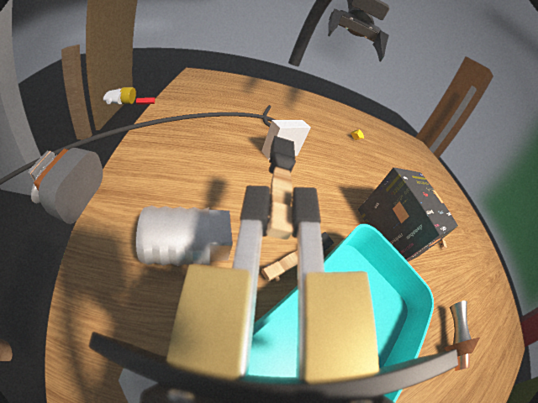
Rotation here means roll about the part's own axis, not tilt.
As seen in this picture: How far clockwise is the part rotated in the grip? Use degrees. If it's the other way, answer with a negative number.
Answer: 17

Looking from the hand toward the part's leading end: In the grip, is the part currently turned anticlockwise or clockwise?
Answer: clockwise

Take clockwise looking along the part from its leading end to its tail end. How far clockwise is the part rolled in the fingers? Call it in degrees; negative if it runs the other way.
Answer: -17
